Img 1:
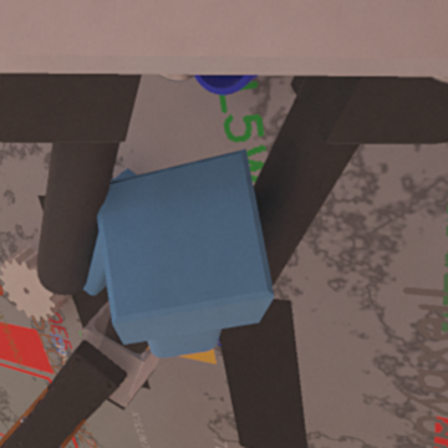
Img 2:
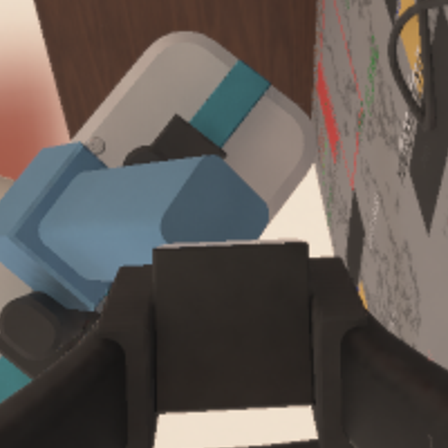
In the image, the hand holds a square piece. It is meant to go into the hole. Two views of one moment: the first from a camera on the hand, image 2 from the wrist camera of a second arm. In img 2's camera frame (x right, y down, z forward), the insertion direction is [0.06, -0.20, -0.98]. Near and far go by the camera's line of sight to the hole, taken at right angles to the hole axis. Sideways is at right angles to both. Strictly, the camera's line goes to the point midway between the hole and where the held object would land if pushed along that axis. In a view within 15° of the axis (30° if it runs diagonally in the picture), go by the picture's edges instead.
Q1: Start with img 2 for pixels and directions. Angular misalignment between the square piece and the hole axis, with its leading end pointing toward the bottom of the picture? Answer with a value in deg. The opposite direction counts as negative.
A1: -1.1
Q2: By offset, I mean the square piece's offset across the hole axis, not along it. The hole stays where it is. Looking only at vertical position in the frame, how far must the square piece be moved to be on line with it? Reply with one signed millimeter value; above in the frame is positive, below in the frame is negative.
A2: -14.4 mm
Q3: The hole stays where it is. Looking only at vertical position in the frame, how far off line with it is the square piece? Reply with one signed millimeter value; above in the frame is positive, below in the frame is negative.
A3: +14.4 mm
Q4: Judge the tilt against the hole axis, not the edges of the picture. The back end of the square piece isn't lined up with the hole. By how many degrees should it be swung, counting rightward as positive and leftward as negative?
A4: +34.2°
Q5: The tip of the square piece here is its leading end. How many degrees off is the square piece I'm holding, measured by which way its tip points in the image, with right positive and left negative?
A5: 34.2°
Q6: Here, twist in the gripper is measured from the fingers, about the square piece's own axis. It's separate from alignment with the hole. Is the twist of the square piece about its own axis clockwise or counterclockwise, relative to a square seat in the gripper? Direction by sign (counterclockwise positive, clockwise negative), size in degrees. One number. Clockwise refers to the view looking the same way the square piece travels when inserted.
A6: 5.1
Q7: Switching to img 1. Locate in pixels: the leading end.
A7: (180, 323)
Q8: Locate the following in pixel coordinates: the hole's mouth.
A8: (130, 324)
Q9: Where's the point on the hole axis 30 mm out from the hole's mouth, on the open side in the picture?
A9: (155, 255)
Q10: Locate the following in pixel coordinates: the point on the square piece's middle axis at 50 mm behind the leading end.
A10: (179, 276)
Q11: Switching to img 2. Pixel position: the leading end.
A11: (217, 220)
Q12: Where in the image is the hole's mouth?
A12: (232, 308)
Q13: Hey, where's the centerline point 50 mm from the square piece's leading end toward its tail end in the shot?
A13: (93, 225)
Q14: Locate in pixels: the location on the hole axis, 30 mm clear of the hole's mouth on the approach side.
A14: (232, 295)
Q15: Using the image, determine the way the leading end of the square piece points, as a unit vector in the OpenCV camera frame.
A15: [0.61, -0.18, -0.77]
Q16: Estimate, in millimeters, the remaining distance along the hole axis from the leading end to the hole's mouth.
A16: 13.5 mm
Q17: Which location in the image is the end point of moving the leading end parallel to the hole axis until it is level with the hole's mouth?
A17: (215, 220)
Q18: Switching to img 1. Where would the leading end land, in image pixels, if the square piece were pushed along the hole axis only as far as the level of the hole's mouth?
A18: (167, 351)
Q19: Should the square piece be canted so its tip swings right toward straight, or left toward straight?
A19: Left
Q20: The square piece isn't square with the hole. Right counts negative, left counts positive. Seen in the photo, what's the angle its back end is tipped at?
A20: 6.6°
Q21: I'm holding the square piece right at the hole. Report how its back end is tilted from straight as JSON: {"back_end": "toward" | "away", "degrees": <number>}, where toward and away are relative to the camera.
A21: {"back_end": "toward", "degrees": 33.7}
